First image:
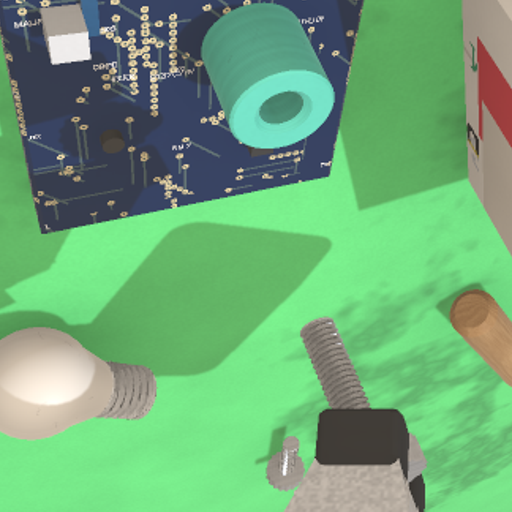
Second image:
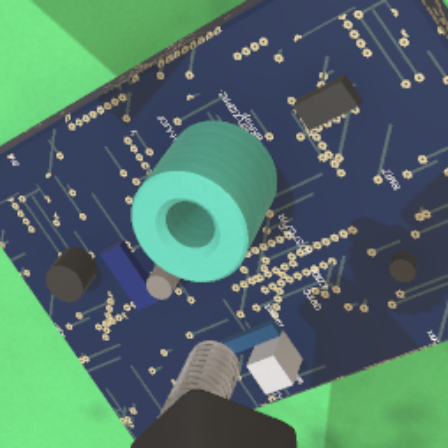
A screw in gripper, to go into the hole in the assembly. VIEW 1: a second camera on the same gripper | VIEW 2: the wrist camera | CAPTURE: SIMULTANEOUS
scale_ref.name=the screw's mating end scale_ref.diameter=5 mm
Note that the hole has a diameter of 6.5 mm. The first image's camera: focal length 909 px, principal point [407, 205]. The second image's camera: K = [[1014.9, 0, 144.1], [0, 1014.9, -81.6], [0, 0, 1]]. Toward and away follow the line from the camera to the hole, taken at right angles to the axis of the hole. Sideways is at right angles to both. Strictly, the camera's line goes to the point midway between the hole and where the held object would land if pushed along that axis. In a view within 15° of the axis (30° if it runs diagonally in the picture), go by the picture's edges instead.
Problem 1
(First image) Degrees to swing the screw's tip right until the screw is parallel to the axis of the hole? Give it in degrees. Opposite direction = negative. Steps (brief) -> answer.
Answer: Tip at [316, 326]
10 mm back along its center line: [344, 392]
If it were straight, that would be at [343, 391]
The difference has a component of 0.6 px right
At about 7.88 px/mm, that's 0.6 / 7.88 = 0.1 mm
Its back end leans asin(0.1 / 10) = 1° that way, so its tip points left
Final answer: 1
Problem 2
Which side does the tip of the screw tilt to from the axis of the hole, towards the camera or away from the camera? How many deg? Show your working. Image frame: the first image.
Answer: If it were straight, the screw would be seen about 63° from end-on
It's seen about 66° from end-on
Its back end leans 66 - 63 = 3° away from the camera, so its tip points towards the camera
Final answer: 3 deg towards
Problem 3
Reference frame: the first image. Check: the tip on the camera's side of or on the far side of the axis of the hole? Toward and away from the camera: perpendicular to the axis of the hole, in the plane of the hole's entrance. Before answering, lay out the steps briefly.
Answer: The first image: tip at [316, 326], hole at [283, 112]
The second image: tip at [215, 362], hole at [187, 228]
Let g be the gap along the axis, d the offset away from the first image's camera, and s the offset to the right in the first image
s ≈ -7.4 mm
In the first image it looks 27.6 mm out along the axis: 0.77 g + 0.64 d + 0.02 s = 27.6
In the second image it looks 8.7 mm out along the axis: 0.61 g - 0.78 d - 0.1 s = 8.7
Solving: g = 27.0 mm, d = 10.9 mm
Final answer: Far side
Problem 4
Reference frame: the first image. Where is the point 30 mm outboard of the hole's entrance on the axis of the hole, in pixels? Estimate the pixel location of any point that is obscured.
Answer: [362, 286]
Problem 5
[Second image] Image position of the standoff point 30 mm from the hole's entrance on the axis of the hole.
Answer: [85, 394]
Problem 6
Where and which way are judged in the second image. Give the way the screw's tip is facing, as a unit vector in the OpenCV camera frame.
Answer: [0.35, -0.23, 0.91]
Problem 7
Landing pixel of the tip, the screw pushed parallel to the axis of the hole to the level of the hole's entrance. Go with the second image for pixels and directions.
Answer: [285, 212]
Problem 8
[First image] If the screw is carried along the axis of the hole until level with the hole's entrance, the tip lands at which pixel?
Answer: [254, 175]
